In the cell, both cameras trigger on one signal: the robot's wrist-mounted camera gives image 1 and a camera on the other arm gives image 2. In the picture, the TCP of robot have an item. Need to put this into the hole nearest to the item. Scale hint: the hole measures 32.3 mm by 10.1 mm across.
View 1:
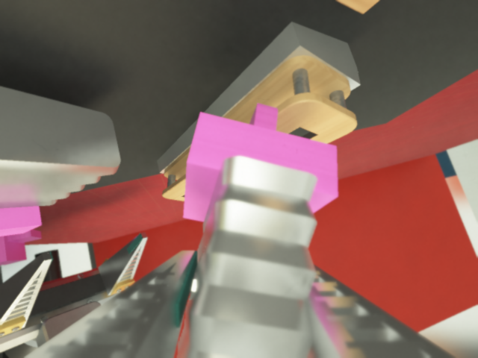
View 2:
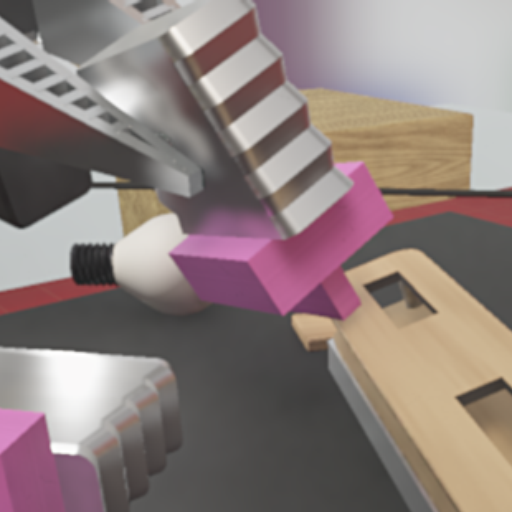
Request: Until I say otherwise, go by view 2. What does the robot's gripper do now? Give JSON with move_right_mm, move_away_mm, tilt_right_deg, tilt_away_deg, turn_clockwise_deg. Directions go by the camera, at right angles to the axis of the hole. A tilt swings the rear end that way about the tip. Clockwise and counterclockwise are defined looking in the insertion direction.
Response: {"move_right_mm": 18.3, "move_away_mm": -5.2, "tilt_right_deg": 11, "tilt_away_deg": 1, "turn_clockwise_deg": 23}
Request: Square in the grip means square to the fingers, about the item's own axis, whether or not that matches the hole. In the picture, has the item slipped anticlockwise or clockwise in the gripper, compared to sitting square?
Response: clockwise
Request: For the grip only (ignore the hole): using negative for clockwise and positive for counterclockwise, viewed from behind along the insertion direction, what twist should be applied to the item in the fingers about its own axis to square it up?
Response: 11°
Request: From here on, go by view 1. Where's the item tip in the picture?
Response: [255, 131]
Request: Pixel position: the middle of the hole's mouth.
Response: [277, 148]
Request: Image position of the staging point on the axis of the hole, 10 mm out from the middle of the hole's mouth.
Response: [279, 171]
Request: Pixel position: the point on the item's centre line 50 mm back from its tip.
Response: [233, 288]
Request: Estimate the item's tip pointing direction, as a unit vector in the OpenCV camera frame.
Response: [0.14, -0.88, 0.45]
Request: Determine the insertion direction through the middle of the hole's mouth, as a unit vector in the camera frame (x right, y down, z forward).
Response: [-0.01, -0.94, 0.34]
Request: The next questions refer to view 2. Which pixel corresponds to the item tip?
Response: [322, 308]
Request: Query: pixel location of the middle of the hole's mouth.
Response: [398, 298]
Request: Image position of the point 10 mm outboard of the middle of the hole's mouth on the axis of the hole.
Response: [386, 260]
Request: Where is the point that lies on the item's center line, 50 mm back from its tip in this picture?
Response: [205, 123]
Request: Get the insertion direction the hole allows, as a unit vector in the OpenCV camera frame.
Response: [0.29, 0.79, 0.54]
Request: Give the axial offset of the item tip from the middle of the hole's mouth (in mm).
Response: 1.8 mm
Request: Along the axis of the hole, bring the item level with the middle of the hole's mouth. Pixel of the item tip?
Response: [324, 314]
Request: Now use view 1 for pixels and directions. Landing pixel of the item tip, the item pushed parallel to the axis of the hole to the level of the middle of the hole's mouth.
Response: [255, 127]
